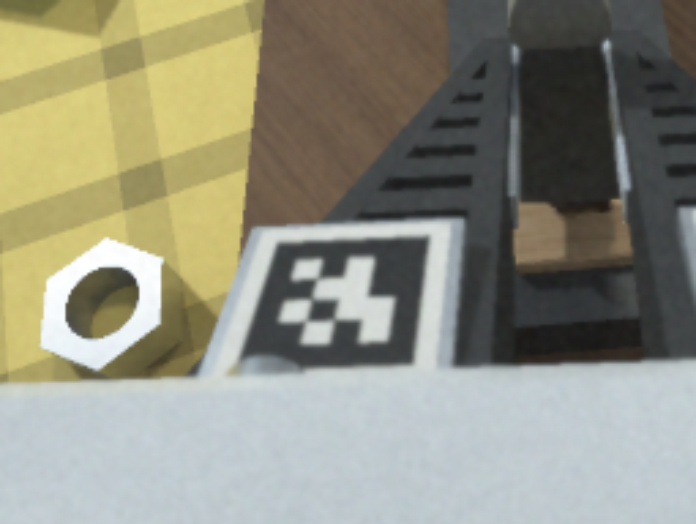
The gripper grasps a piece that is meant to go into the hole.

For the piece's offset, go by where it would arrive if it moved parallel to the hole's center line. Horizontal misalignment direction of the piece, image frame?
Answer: left

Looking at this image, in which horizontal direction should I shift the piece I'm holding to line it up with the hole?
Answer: To the right.

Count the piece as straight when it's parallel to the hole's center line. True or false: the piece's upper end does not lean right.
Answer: true

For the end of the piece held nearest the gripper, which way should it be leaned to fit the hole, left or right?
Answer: right
